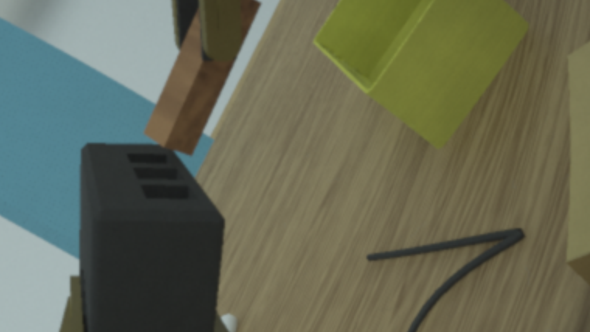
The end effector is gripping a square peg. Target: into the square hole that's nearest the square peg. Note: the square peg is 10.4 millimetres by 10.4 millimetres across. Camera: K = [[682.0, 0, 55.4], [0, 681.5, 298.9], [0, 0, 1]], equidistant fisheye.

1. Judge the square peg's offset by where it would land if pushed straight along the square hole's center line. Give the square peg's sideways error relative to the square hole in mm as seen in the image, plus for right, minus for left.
+4.8 mm

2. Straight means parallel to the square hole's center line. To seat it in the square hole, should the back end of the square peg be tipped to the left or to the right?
left
